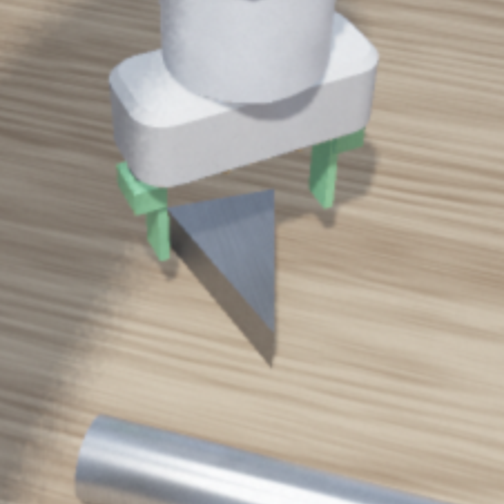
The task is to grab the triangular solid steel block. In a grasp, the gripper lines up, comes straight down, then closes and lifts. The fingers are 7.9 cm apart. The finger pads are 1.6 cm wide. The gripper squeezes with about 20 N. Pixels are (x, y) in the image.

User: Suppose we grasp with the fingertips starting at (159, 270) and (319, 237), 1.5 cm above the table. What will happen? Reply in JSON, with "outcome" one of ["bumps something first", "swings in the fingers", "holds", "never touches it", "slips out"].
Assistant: {"outcome": "holds"}
